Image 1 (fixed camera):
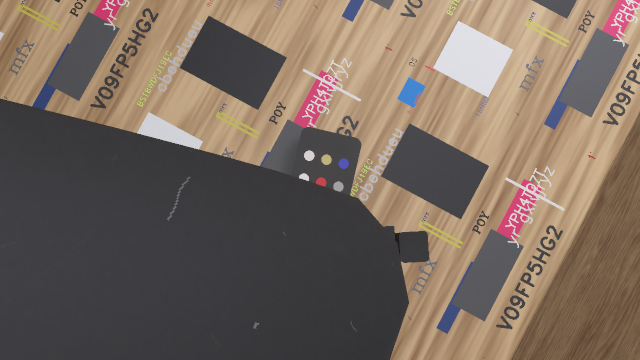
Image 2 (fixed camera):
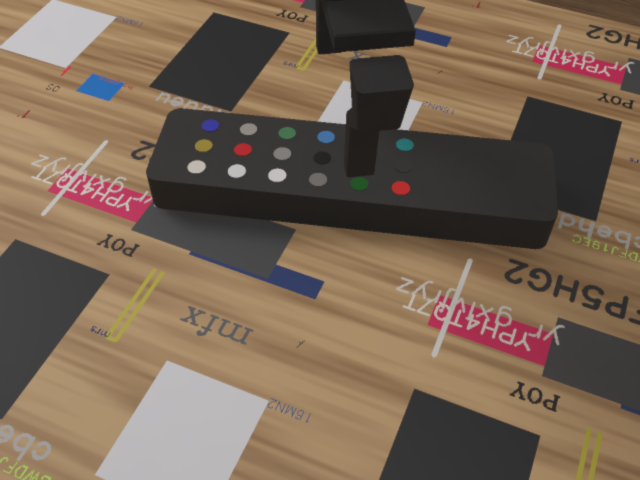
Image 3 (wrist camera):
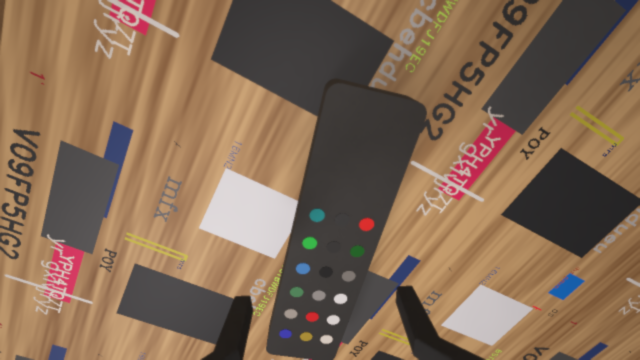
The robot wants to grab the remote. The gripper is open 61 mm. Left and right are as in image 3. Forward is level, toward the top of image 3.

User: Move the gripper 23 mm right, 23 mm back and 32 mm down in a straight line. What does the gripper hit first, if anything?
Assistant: The remote
